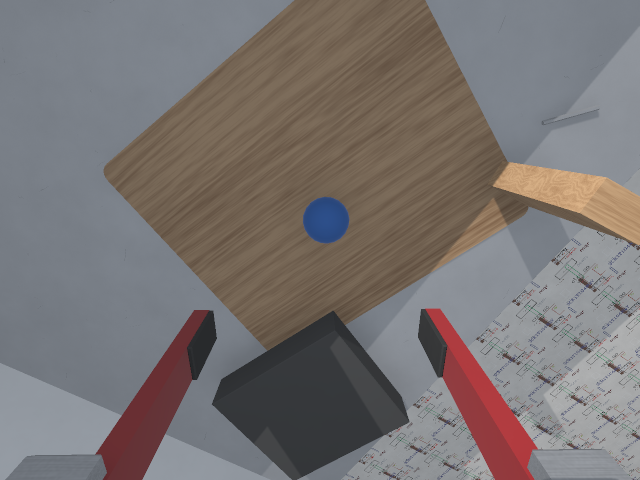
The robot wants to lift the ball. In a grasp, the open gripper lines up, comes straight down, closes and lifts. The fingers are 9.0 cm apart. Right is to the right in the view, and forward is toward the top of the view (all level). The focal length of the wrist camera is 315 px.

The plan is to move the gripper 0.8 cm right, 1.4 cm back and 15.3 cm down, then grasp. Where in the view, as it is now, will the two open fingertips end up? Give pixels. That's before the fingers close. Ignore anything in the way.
(276, 240) and (375, 239)

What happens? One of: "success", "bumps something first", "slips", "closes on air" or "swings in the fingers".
slips

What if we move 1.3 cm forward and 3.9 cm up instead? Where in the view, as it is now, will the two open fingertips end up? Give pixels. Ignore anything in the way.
(172, 360) and (461, 358)

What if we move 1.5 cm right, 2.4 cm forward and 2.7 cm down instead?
(257, 250) and (437, 249)

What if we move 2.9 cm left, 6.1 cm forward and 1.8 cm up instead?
(89, 193) and (366, 192)

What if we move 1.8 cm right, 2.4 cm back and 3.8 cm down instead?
(271, 322) and (425, 321)

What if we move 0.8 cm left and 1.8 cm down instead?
(210, 303) and (392, 302)

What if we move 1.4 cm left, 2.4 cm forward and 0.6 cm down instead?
(181, 270) and (389, 269)

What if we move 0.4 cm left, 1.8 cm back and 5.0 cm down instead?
(238, 302) and (384, 301)

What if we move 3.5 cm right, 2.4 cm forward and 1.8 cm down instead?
(295, 258) and (485, 257)
